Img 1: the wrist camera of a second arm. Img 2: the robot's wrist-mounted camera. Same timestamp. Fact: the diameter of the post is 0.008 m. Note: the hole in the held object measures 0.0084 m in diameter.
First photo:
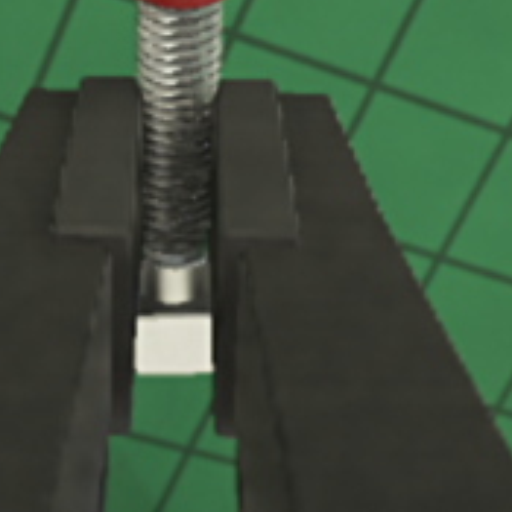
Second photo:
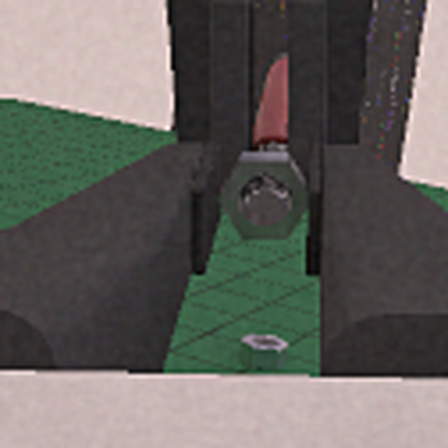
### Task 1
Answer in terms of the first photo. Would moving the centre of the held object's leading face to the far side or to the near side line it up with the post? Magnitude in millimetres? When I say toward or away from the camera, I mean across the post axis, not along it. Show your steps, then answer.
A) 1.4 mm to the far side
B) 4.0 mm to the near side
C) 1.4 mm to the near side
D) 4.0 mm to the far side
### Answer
The first photo: leading end at (173, 276), post at (174, 247)
The second photo: leading end at (265, 189), post at (266, 211)
Let g be the gap along the axis, d the offset away from the first photo's camera, and s the offset to the right in the first photo
s ≈ -0.1 mm
In the first photo it looks 2.9 mm out along the axis: 0.79 g - 0.61 d = 2.9
In the second photo it looks -3.5 mm out along the axis: 0.32 g + 0.94 d - 0.15 s = -3.5
Solving: g = 0.6 mm, d = -4.0 mm
=> D
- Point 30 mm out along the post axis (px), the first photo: (171, 461)
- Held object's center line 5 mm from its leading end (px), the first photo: (175, 317)
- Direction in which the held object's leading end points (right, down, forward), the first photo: [-0.02, -0.86, -0.50]
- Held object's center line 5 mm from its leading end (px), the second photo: (265, 197)
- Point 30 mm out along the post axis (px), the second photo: (254, 279)
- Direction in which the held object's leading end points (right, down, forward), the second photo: [-0.01, -0.25, 0.97]
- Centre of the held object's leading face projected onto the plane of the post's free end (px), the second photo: (265, 188)
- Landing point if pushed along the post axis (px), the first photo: (173, 271)
